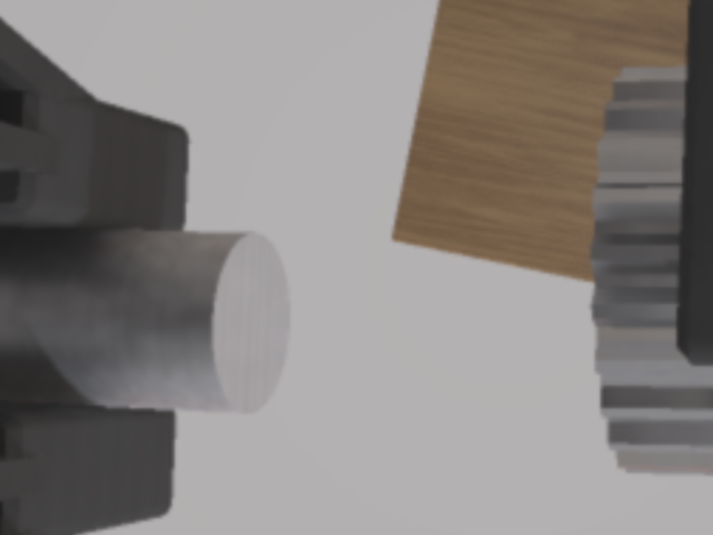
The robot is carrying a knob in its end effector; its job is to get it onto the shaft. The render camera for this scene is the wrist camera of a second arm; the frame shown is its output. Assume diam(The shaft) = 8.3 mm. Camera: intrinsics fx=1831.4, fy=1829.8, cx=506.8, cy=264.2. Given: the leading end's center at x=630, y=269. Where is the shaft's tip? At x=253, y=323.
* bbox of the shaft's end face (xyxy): [212, 233, 290, 413]

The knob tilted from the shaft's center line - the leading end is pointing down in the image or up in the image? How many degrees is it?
down, 1.8°

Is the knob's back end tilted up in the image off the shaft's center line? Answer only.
yes

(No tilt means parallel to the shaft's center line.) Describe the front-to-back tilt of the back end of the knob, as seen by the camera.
Leaning away from the camera

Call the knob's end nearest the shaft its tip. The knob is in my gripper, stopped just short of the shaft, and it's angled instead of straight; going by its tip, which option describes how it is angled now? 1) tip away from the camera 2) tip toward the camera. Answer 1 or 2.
2

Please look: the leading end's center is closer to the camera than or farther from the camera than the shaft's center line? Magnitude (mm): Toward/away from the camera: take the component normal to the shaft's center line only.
closer, 7.0 mm
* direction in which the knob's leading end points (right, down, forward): [-0.97, 0.00, 0.24]
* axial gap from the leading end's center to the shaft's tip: 19.2 mm
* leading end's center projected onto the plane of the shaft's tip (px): x=185, y=256
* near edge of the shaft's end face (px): x=212, y=323
